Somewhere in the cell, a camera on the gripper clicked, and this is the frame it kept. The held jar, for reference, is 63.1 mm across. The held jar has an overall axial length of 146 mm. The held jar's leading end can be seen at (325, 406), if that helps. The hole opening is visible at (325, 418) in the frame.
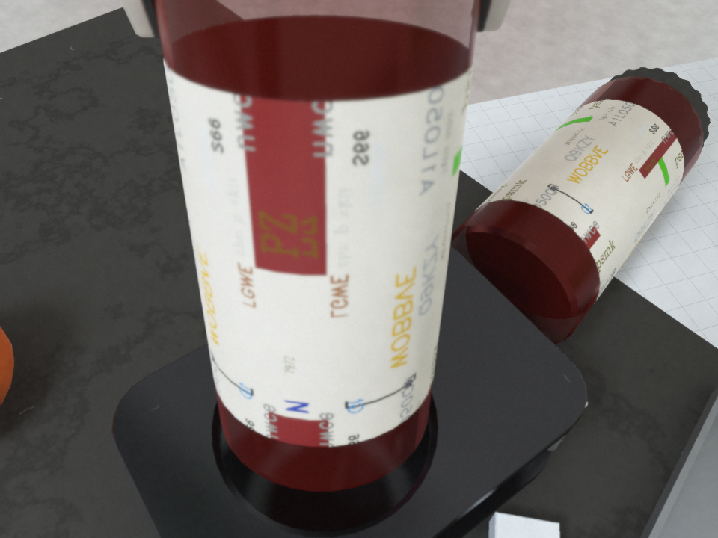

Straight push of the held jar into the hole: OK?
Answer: No. Tilt the held jar's upper end 17° toward the viewer, pivoting on its leading end. Then slide it straight in.
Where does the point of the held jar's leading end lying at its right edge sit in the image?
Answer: (419, 402)
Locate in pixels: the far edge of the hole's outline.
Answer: (321, 328)
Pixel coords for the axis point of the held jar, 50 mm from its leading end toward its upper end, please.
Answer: (323, 274)
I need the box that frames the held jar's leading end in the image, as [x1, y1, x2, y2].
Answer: [228, 342, 420, 489]
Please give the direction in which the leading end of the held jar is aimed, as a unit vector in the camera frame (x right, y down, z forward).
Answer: [-0.02, 0.82, 0.57]
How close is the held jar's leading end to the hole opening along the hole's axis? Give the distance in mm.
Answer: 8.9 mm
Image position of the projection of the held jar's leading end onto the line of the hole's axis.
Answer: (325, 406)
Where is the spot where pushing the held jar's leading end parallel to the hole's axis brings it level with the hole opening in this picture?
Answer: (326, 418)
